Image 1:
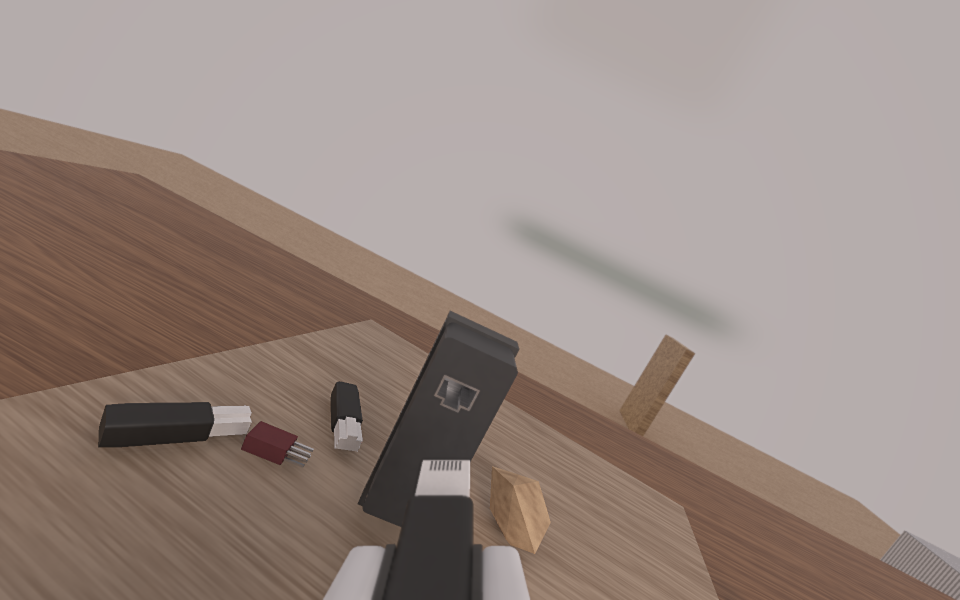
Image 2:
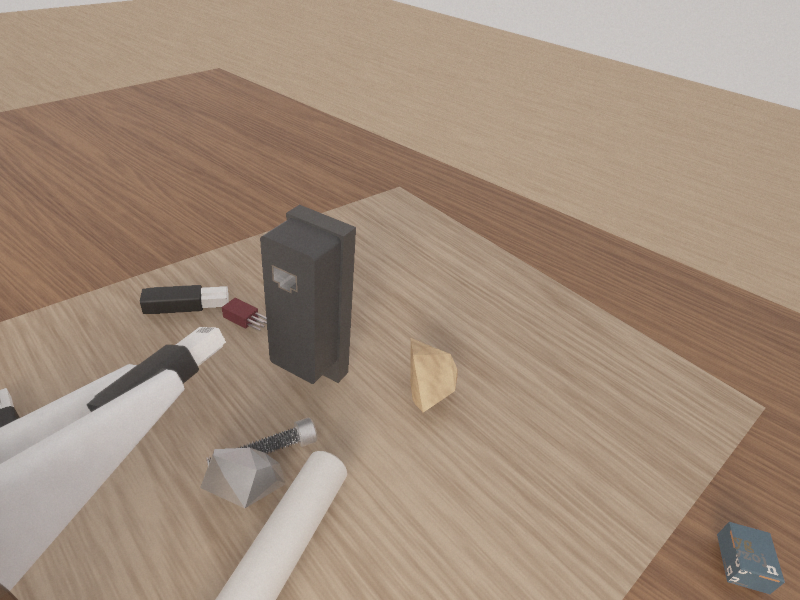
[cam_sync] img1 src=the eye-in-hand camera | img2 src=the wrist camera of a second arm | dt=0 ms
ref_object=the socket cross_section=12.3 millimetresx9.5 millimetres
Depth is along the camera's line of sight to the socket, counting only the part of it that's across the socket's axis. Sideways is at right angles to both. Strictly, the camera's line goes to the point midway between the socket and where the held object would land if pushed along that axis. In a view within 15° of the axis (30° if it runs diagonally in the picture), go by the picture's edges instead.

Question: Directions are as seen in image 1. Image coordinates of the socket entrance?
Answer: [456, 393]
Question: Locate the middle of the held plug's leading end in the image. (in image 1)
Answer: [446, 471]
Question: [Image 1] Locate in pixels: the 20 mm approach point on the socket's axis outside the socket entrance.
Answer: [453, 421]
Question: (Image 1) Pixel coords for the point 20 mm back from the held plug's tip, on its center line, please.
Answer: [438, 535]
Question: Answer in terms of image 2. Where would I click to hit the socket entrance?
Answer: [284, 278]
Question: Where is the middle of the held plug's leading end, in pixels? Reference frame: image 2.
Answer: [213, 334]
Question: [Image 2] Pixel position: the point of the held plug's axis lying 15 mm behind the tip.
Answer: [183, 357]
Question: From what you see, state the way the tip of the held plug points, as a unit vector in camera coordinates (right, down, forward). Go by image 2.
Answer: [0.50, -0.52, 0.69]
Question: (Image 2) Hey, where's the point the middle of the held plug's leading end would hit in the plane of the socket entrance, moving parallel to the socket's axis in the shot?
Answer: [284, 280]
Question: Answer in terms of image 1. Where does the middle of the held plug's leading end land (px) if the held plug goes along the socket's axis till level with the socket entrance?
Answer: [456, 395]
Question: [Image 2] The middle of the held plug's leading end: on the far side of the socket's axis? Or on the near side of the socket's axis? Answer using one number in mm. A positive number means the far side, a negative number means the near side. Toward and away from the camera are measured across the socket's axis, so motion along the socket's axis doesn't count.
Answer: 0.6
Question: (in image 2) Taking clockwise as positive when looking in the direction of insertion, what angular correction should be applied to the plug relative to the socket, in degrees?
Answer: 26°
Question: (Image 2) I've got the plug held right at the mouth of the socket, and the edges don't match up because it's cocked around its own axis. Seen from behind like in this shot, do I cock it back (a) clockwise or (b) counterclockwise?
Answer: a
